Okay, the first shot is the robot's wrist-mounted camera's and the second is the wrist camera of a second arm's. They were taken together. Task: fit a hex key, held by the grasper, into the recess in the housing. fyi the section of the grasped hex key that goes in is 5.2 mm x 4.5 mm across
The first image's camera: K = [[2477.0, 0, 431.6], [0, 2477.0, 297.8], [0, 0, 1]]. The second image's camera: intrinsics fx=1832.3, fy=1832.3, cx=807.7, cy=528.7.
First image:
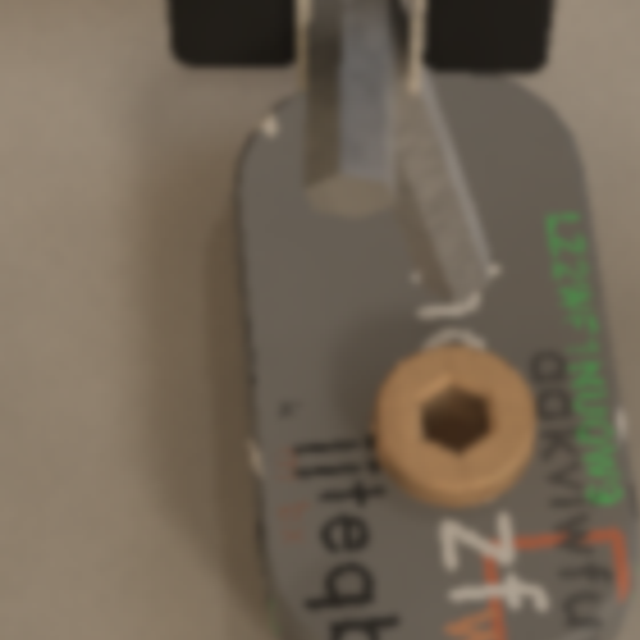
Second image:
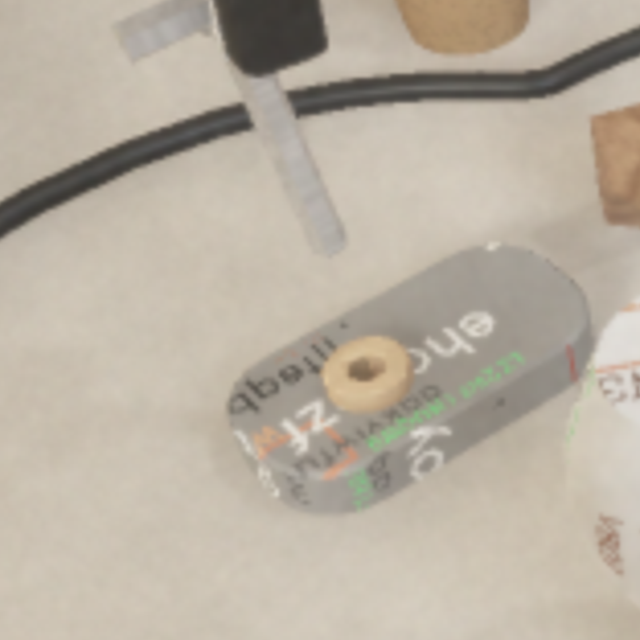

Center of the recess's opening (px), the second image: [366, 365]
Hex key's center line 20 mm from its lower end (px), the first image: [405, 133]
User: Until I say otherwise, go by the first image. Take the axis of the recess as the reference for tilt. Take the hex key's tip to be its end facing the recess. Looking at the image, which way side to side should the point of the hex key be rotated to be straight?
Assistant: Left
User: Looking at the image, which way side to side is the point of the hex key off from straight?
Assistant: Right
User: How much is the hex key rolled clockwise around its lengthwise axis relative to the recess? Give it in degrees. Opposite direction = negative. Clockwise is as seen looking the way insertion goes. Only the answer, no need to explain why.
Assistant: 6
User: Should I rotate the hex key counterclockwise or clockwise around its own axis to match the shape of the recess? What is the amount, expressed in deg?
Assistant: 6° counterclockwise
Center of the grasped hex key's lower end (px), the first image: [457, 272]
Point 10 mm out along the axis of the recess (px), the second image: [350, 312]
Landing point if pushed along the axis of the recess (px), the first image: [455, 414]
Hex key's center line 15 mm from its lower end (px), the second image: [288, 151]
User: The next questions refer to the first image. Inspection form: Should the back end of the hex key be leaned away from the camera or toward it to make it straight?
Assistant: The back end should be leaned 4° away from the camera.
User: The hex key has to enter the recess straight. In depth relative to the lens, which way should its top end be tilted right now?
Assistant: Away from the lens
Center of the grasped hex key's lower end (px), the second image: [331, 247]
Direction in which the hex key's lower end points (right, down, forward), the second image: [0.19, 0.71, 0.68]
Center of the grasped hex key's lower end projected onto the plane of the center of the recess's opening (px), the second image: [366, 365]
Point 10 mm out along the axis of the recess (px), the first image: [455, 352]
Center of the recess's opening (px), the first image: [454, 414]
